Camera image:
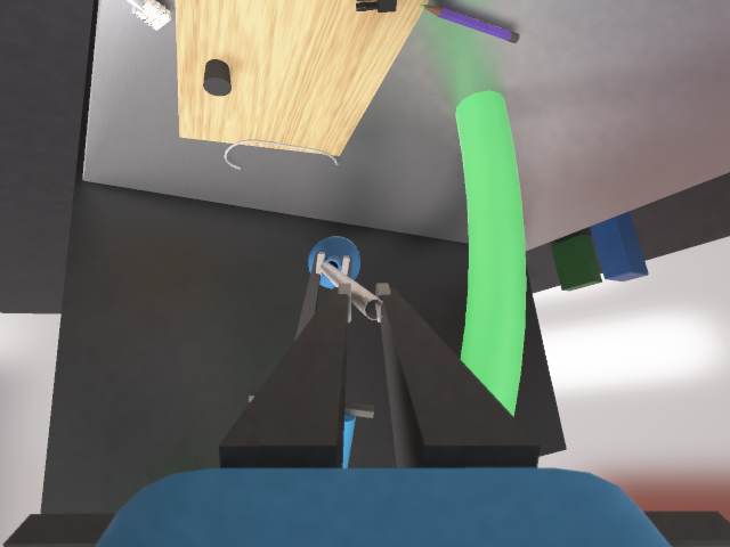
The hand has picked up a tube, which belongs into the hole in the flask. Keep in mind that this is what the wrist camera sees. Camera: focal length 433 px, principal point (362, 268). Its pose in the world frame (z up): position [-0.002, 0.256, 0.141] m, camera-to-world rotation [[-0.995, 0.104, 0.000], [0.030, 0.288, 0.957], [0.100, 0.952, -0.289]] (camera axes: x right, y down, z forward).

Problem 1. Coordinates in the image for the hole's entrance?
(331, 267)
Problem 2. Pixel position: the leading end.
(326, 267)
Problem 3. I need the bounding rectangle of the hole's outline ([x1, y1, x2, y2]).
[324, 261, 338, 274]
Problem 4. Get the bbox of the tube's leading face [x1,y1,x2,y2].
[320, 262, 331, 273]
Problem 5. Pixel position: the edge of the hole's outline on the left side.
(324, 267)
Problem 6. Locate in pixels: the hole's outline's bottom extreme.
(331, 274)
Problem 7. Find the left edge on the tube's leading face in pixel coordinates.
(320, 268)
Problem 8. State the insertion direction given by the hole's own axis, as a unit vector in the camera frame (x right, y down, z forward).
[-0.02, -0.09, 1.00]
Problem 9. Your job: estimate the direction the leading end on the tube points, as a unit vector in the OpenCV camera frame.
[-0.20, -0.10, 0.97]
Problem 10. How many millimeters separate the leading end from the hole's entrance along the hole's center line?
Can't tell exactly when looking along the axis: about 2 to 35 mm. A side view would settle it.
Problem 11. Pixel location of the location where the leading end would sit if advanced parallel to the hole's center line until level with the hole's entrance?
(327, 265)
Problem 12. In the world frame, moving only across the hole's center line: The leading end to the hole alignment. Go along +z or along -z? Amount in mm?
+z, 2.0 mm
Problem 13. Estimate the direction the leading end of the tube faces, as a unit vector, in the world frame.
[0.19, 0.90, -0.40]
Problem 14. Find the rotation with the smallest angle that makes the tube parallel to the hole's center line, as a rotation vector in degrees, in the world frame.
[2, 4, 10]
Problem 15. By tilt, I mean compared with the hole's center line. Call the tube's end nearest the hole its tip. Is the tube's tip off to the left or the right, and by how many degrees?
The left, 11°
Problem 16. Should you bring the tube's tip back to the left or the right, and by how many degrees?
The right, 11°
